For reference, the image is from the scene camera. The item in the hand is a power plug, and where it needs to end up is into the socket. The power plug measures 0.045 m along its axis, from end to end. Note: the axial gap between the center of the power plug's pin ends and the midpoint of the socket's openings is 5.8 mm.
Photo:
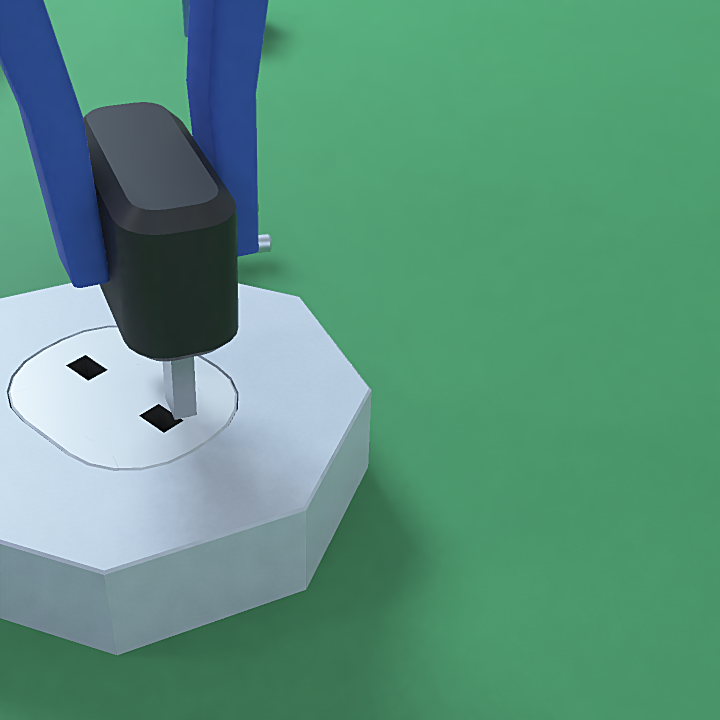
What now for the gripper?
Turn the power plug 25° counterclockwise, as seen from its upper end. Move the power plug 7.9 mm left and 3.0 mm to the far side. Then slide it straight in.
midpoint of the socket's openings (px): (123, 392)
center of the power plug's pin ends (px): (164, 372)
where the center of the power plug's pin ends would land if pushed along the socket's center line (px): (166, 397)
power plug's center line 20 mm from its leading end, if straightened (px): (155, 282)
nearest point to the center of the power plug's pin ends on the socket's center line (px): (119, 367)
